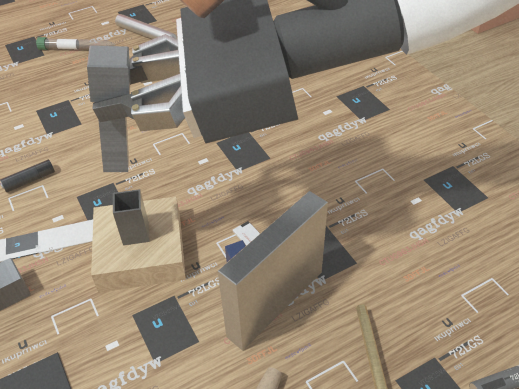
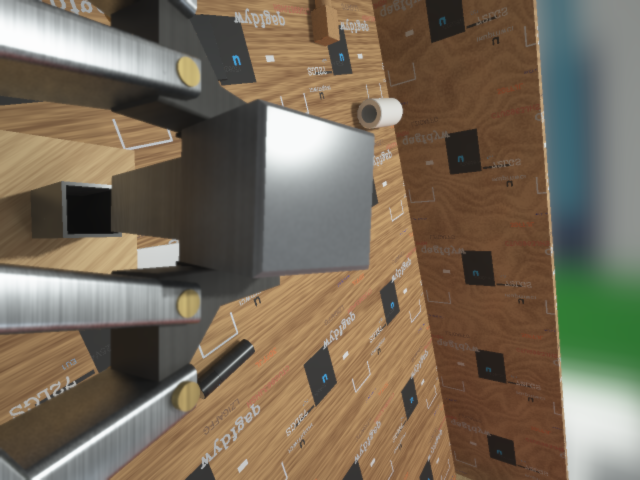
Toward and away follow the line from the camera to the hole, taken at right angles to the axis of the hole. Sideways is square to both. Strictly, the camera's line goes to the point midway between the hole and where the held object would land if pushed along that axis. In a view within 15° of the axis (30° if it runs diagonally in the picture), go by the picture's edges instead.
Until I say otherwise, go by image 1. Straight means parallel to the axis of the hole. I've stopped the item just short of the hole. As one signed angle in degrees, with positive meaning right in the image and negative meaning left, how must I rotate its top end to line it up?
-9°
